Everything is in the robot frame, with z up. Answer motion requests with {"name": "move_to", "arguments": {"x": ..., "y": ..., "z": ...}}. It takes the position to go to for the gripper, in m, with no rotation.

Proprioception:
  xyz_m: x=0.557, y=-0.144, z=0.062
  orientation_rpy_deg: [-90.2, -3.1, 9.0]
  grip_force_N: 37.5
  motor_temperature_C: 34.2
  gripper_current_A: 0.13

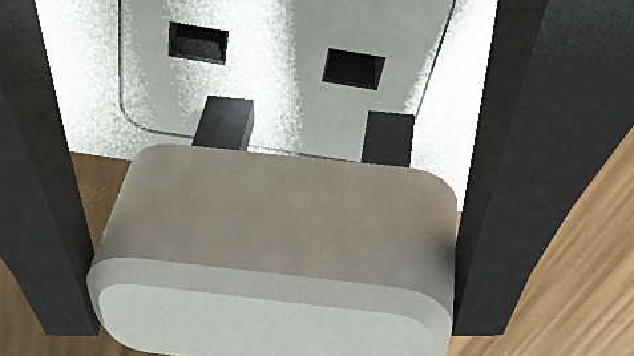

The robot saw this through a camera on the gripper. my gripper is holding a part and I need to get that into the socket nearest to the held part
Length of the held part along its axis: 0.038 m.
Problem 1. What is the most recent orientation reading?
[-90.2, -3.1, 9.0]
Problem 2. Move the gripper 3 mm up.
{"name": "move_to", "arguments": {"x": 0.557, "y": -0.144, "z": 0.065}}
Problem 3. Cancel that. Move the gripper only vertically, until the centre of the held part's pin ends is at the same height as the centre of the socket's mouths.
{"name": "move_to", "arguments": {"x": 0.557, "y": -0.144, "z": 0.054}}
